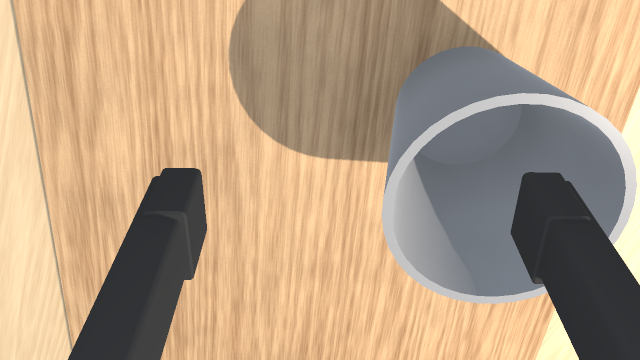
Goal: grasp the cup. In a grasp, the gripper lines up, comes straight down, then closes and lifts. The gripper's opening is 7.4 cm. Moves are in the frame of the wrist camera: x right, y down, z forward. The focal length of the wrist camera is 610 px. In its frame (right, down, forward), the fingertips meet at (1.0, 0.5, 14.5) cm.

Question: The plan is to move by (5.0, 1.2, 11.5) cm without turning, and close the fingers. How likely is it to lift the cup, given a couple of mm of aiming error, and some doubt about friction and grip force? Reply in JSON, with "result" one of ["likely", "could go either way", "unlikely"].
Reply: {"result": "unlikely"}

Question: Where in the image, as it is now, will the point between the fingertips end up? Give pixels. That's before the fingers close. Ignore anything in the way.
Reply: (458, 221)

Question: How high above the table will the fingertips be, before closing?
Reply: 3.5 cm
